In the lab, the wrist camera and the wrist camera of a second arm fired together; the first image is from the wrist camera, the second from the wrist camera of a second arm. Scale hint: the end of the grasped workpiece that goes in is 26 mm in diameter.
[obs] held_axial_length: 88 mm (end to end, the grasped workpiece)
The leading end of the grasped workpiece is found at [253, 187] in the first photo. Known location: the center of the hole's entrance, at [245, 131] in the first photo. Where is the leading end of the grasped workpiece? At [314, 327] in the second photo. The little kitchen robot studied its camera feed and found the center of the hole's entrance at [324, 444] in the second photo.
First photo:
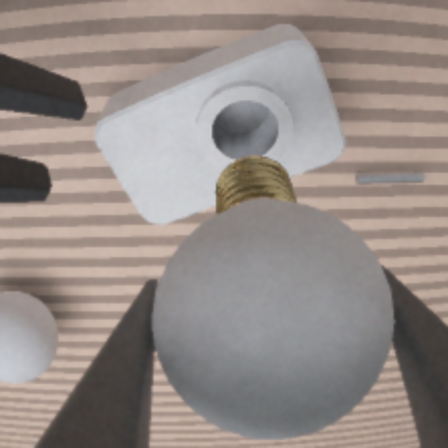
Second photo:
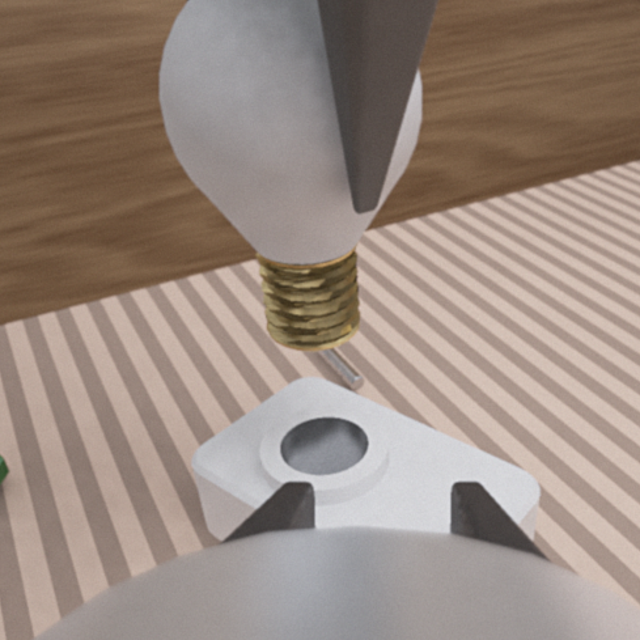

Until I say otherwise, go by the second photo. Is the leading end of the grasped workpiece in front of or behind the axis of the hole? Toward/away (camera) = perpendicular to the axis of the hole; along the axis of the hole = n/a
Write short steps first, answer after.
The second photo: leading end at [314, 327], hole at [324, 444]
The first photo: leading end at [253, 187], hole at [245, 131]
Let g be the gap along the axis, d the offset away from the second photo's camera, and s the offset to the right in the second photo
s ≈ 0.4 mm
In the second photo it looks 32.2 mm out along the axis: 0.76 g + 0.65 d = 32.2
In the first photo it looks -1.1 mm across the axis (right is positive): 0.83 d - 0.56 s = -1.1
Solving: g = 43.3 mm, d = -1.1 mm
Final answer: In front
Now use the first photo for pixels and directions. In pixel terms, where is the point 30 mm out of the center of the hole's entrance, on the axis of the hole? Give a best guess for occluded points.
[252, 167]
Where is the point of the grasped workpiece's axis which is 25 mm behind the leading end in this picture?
[260, 233]
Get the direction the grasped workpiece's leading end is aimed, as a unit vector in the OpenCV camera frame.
[-0.02, -0.58, 0.82]
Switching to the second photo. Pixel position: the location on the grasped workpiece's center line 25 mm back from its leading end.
[306, 243]
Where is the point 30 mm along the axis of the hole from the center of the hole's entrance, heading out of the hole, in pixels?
[316, 365]
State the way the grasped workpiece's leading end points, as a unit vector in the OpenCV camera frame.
[0.01, 0.79, 0.61]
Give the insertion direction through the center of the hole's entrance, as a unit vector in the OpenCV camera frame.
[0.02, 0.80, 0.60]
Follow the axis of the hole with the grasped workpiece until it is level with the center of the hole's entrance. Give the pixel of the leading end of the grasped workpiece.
[325, 446]
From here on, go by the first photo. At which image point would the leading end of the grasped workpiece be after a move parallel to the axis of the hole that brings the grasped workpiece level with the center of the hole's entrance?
[242, 131]
